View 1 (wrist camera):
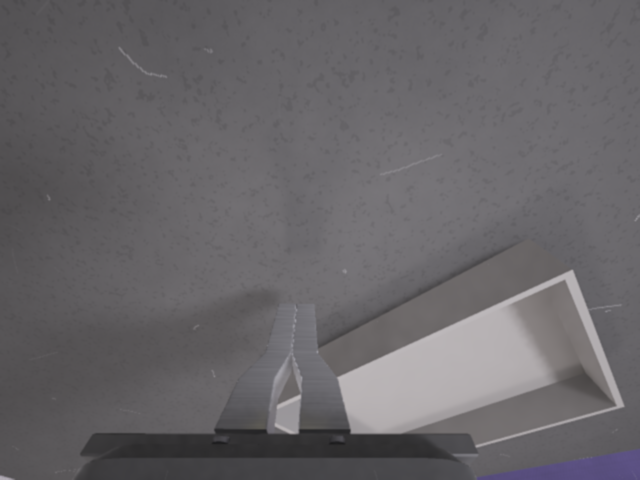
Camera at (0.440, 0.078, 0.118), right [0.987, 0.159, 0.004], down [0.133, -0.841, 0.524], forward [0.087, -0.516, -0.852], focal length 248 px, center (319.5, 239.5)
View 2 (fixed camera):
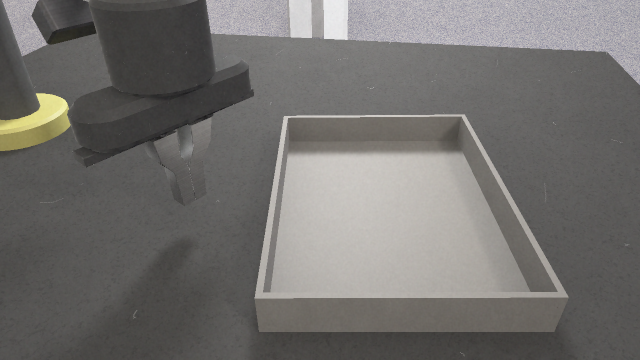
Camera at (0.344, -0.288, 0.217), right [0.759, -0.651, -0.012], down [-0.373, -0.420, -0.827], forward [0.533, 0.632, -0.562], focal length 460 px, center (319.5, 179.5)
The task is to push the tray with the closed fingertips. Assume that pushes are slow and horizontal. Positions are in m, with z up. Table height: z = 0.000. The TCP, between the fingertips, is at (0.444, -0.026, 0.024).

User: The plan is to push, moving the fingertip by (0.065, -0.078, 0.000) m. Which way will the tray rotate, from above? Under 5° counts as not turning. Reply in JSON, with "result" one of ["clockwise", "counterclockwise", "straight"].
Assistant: {"result": "counterclockwise"}

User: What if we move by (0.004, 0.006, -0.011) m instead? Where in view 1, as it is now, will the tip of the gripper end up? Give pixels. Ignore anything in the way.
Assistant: (307, 289)

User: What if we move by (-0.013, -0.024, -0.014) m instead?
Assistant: (273, 319)

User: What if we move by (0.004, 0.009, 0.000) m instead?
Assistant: (307, 300)
